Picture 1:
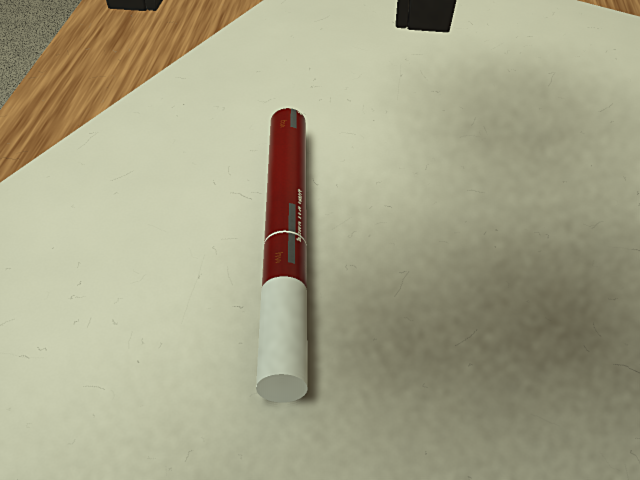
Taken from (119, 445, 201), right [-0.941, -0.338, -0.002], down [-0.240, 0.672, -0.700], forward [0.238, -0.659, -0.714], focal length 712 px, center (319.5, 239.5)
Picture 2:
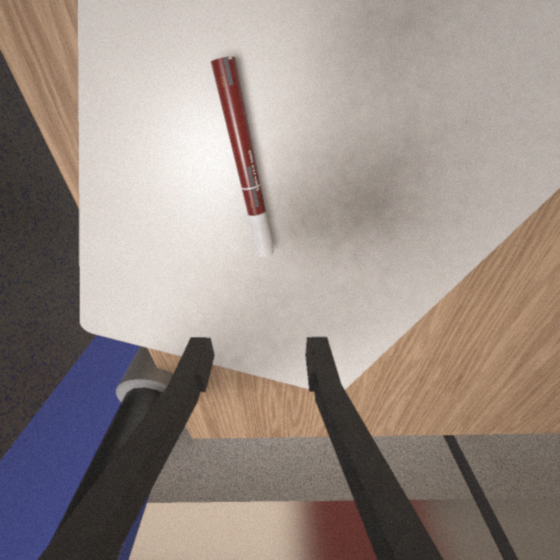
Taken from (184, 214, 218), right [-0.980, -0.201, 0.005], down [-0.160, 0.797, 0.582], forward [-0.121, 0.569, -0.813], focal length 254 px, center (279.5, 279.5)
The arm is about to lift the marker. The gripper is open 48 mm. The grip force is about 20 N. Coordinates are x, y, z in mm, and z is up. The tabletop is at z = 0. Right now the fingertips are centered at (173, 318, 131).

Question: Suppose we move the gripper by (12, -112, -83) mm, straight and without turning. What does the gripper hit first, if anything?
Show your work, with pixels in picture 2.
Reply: Path of the gripper's tip: (259, 346) to (279, 79)
Height above the table: 131 mm to 48 mm
Nothing is in the way.
Answer: Nothing

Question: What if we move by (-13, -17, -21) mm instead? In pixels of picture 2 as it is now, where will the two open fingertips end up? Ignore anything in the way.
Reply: (247, 299) and (333, 299)

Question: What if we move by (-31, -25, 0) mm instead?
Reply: (281, 320) and (381, 320)

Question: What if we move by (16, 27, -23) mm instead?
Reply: (193, 342) and (268, 341)

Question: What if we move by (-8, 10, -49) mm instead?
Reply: (238, 302) and (306, 301)

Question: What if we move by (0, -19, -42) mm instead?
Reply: (229, 271) and (307, 271)

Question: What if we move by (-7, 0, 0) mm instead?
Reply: (227, 348) and (319, 347)

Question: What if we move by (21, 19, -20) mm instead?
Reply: (183, 336) and (262, 336)

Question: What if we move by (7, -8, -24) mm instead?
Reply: (210, 302) and (293, 301)
